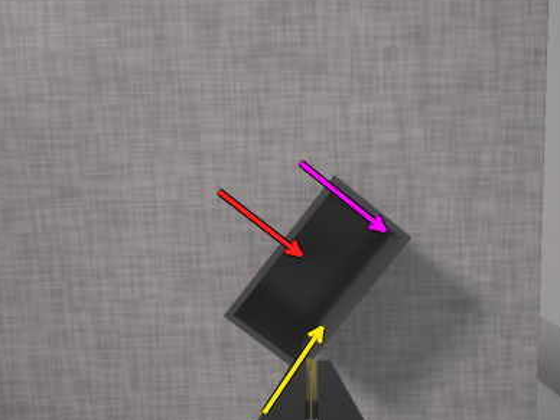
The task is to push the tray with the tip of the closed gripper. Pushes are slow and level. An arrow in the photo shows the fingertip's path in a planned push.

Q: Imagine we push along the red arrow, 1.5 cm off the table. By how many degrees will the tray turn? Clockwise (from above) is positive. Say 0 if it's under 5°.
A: 0
